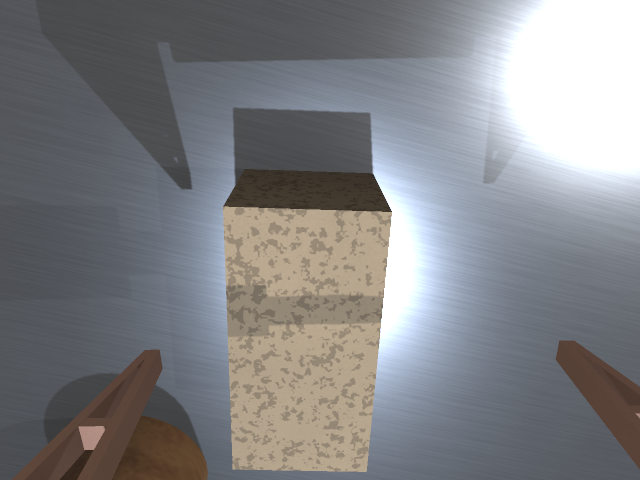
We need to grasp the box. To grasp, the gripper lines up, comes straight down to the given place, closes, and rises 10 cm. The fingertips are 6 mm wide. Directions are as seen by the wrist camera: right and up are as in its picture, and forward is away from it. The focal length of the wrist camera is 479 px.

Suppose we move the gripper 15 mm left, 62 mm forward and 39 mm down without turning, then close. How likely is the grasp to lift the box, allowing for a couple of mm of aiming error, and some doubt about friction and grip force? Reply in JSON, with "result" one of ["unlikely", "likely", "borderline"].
{"result": "borderline"}

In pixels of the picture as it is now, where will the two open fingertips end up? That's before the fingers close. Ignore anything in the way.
(175, 422) and (435, 416)
